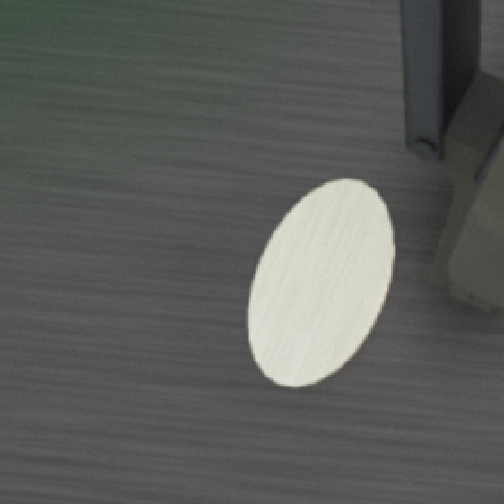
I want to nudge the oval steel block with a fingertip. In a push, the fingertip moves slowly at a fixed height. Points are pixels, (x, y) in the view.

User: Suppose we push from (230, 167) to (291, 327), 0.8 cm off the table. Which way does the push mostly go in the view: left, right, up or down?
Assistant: down

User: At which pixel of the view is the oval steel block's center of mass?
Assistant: (322, 283)

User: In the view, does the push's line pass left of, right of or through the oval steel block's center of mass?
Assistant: Left of it

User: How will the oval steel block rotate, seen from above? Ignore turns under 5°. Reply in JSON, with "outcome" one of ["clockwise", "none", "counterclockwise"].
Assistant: {"outcome": "counterclockwise"}
